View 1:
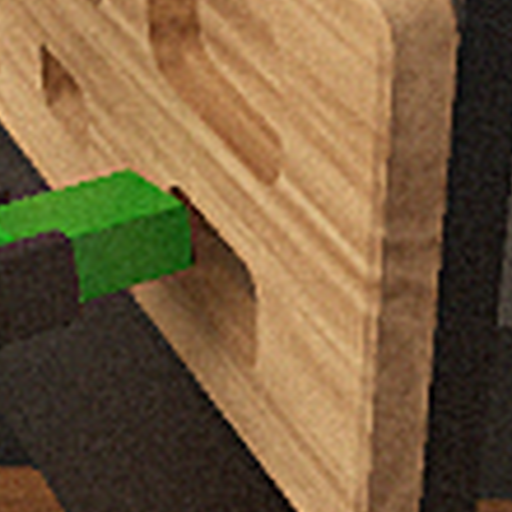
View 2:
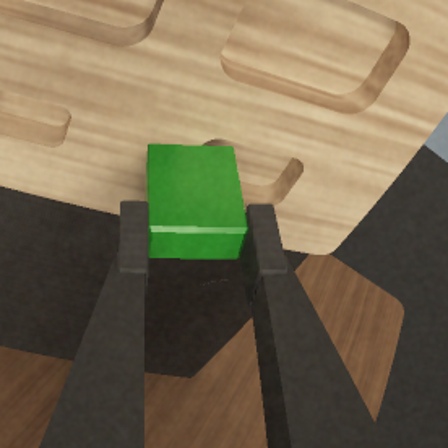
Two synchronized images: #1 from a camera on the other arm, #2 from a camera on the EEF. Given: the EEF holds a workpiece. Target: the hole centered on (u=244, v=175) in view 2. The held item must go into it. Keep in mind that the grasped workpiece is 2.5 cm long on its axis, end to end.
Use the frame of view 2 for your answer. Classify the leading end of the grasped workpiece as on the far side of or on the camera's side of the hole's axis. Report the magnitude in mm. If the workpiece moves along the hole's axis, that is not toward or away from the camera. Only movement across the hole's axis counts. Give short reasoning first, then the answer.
View 2: leading end at (188, 159), hole at (244, 175)
View 1: leading end at (164, 215), hole at (211, 275)
Let g be the gap along the axis, d the offset away from view 2's camera, and s the offset to the right in view 2
s ≈ -12.3 mm
In view 2 it looks -6.0 mm out along the axis: 0.72 g + 0.7 d + 0.05 s = -6.0
In view 1 it looks -10.4 mm across the axis (down is positive): 0.98 d + 0.2 s = -10.4
Solving: g = 0.4 mm, d = -8.1 mm
So: 8.1 mm to the camera's side

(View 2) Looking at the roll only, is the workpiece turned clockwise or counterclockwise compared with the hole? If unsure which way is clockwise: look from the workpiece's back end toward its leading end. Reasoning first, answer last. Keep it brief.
Across its leading end, its midline runs from (149, 157) to (227, 160)
Matched to the hole, that would run from (151, 149) to (224, 167)
So it's rolled about 16° counterclockwise
So: Counterclockwise

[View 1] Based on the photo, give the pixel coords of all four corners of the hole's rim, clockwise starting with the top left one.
(168, 173), (258, 278), (257, 380), (170, 272)

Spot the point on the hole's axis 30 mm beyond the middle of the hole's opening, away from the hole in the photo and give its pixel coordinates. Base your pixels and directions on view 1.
(12, 337)

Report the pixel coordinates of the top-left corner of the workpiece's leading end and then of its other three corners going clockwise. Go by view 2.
(150, 143), (230, 146), (224, 173), (148, 171)

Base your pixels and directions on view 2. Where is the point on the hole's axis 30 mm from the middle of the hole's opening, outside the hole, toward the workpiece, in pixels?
(262, 279)

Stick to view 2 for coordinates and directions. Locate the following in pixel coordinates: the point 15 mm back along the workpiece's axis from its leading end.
(193, 207)

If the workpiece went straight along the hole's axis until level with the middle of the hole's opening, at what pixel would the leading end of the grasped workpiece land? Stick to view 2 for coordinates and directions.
(188, 158)

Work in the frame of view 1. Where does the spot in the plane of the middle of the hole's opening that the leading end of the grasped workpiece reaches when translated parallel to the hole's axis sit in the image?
(165, 214)

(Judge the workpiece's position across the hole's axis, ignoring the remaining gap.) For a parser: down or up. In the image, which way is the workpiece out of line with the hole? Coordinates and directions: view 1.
up

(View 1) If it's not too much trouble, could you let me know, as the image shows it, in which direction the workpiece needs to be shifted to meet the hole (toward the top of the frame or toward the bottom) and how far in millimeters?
Toward the bottom of the frame, 10.1 mm

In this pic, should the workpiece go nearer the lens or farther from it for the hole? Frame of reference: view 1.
Nearer

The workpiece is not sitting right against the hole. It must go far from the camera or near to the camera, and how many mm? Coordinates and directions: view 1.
Near to the camera, by 10.7 mm.
